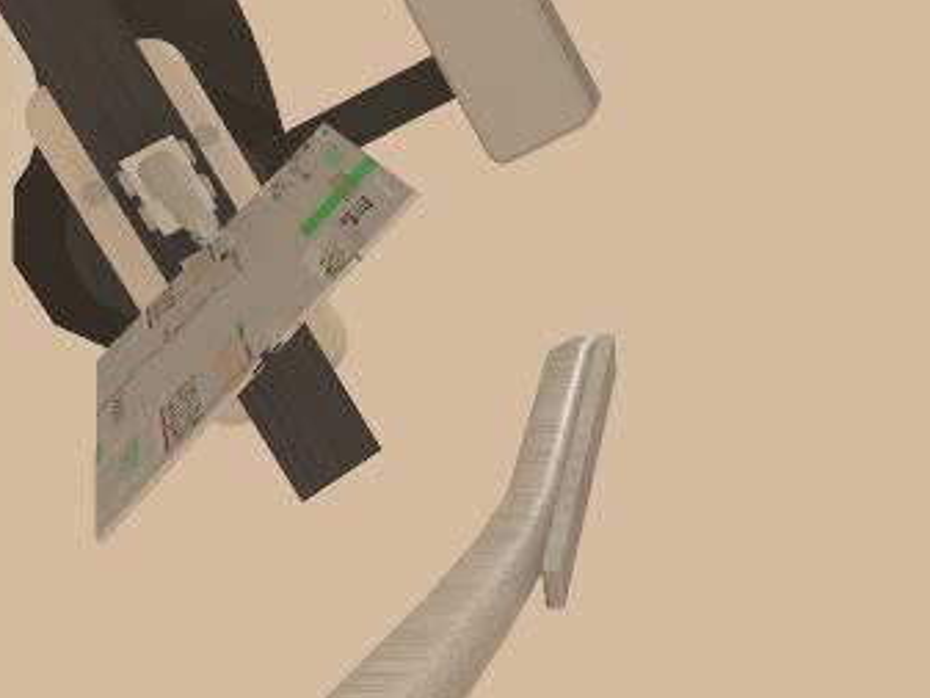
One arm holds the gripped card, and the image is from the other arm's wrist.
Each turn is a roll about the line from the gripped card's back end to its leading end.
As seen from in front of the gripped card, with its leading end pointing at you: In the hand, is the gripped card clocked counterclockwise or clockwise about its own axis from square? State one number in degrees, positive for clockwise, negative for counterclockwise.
-19

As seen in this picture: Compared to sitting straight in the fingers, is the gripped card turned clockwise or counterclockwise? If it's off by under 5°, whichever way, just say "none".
Counterclockwise

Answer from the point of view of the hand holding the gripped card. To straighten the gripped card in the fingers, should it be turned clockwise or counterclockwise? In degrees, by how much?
Counterclockwise, 19°

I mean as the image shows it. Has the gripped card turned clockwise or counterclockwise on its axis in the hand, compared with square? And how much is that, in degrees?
Counterclockwise, 19°
